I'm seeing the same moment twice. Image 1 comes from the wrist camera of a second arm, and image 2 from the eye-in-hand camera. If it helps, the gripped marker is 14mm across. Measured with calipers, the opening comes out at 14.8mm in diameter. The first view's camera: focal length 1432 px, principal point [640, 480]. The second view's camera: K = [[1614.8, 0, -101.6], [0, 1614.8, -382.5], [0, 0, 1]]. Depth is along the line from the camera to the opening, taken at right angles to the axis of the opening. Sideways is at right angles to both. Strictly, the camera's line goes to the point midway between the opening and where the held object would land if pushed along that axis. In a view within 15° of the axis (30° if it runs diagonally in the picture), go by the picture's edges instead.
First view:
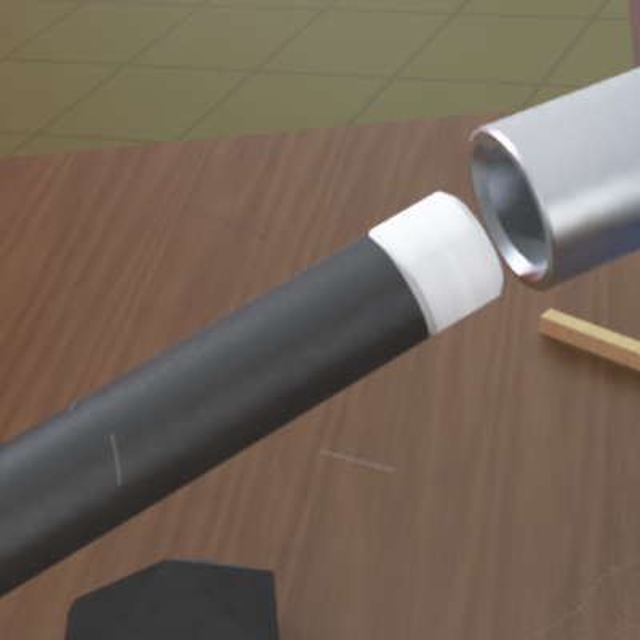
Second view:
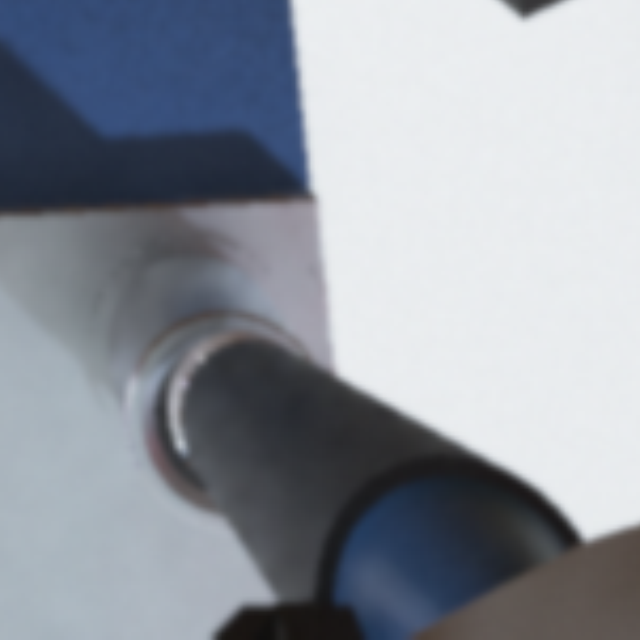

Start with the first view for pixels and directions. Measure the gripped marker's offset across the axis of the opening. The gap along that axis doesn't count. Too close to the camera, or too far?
Too far.

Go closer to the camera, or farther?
Closer.

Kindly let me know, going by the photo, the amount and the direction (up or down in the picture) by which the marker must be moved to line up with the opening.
Up, 1.6 mm

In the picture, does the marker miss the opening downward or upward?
It misses downward in the picture.

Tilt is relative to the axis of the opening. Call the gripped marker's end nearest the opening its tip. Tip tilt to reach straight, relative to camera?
5° away from the camera.

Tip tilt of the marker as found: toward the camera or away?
As found, the tip is tilted 5° toward the camera.

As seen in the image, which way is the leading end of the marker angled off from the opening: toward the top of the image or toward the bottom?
top
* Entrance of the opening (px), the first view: [508, 212]
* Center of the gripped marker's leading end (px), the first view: [474, 241]
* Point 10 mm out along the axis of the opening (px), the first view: [434, 242]
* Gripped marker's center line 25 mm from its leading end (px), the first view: [292, 348]
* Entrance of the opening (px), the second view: [230, 421]
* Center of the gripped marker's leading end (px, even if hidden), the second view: [242, 409]
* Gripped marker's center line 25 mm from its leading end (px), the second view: [281, 446]
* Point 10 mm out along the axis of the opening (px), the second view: [245, 454]
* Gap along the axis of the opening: 4.7 mm
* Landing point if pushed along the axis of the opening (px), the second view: [235, 395]
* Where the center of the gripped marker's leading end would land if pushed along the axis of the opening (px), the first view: [508, 227]

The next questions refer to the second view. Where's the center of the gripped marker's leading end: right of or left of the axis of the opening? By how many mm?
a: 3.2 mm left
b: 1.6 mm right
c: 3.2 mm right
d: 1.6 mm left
b

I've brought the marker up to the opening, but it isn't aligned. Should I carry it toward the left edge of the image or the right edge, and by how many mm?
The left edge, 1.6 mm

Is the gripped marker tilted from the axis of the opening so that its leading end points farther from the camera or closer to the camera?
Farther

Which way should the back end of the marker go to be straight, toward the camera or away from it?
Away from the camera, by 9°.
